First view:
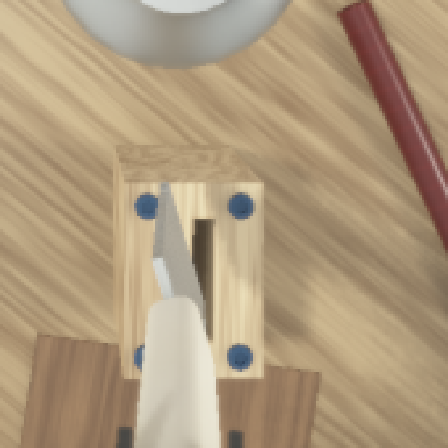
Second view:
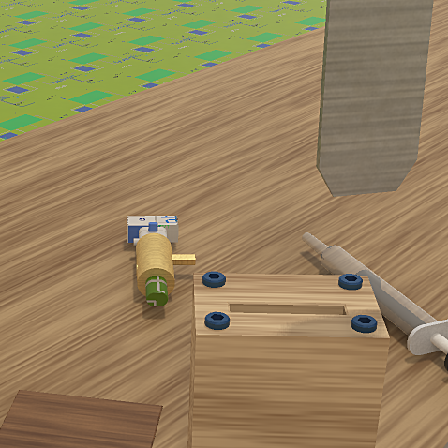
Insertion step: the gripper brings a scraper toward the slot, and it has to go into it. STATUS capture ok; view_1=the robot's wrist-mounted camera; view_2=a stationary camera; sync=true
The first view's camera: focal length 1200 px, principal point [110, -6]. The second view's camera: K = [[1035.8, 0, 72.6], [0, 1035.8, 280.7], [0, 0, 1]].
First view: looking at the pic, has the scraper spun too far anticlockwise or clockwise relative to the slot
anticlockwise

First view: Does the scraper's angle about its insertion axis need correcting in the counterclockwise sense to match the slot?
No.

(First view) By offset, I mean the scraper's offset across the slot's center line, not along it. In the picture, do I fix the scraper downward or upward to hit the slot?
Fix it downward in the picture.

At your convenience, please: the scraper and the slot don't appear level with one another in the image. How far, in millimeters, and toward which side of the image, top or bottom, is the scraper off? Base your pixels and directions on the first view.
Toward the top, 18.1 mm

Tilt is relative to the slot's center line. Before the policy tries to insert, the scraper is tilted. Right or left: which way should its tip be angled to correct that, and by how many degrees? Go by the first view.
Left, 6 degrees

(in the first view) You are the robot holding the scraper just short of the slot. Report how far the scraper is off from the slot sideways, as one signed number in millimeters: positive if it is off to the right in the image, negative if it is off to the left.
-8.1 mm
